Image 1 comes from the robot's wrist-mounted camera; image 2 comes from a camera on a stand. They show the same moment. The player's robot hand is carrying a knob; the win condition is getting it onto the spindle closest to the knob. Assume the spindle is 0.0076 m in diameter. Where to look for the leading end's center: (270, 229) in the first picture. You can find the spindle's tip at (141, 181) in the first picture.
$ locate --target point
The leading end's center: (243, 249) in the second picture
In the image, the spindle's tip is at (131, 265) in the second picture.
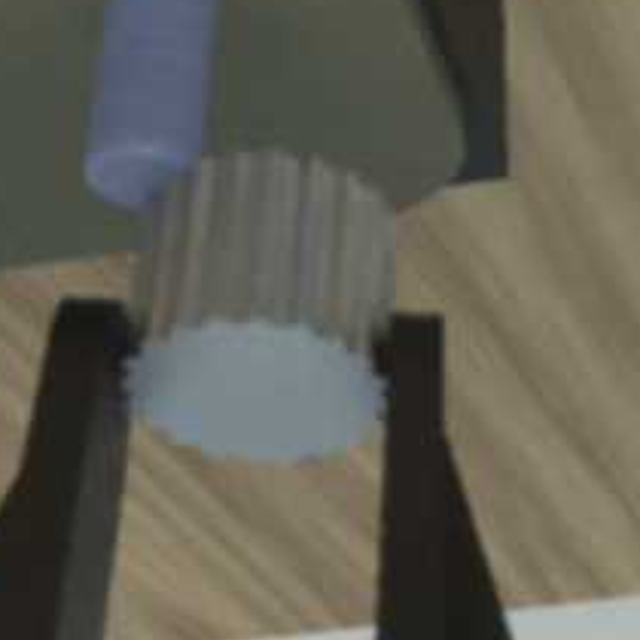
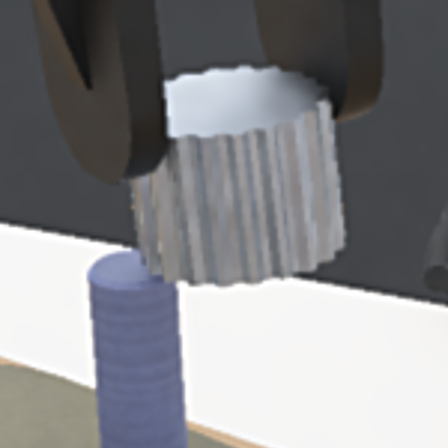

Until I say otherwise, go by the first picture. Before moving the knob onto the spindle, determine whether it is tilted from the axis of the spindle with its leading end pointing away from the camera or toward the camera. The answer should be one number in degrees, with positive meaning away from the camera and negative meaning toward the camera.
4.6

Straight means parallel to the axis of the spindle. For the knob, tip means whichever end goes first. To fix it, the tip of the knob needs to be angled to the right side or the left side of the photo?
It needs to be angled to the left side.

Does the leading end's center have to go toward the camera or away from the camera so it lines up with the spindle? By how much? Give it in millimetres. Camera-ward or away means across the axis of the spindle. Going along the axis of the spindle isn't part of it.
Toward, 3.2 mm
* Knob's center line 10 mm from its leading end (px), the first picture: (258, 354)
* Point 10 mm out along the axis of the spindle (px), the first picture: (127, 314)
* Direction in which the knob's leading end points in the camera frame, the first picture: [0.03, -0.78, 0.63]
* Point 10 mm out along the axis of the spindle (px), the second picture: (123, 154)
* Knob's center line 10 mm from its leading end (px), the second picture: (229, 136)
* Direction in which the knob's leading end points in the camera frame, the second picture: [0.07, 0.88, 0.47]
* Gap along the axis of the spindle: 0.9 mm
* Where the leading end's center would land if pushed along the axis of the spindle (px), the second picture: (243, 259)
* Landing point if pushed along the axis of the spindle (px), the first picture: (271, 218)
